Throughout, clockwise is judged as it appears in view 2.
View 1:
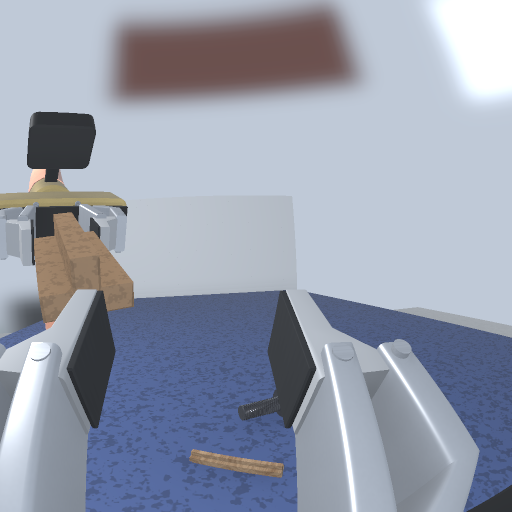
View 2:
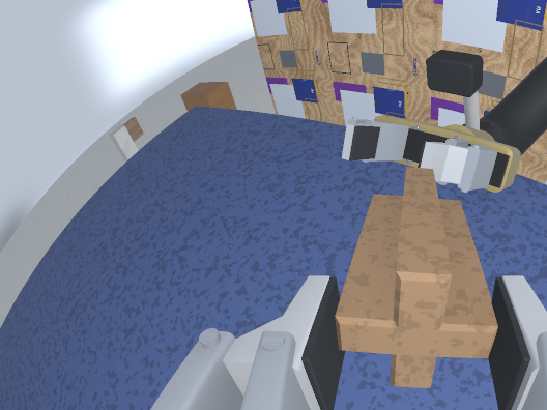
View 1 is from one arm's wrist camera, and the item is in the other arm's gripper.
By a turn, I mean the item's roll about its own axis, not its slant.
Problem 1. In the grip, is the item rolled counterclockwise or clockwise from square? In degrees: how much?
clockwise, 5 degrees

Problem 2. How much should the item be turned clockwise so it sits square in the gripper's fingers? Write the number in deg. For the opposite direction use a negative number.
-5
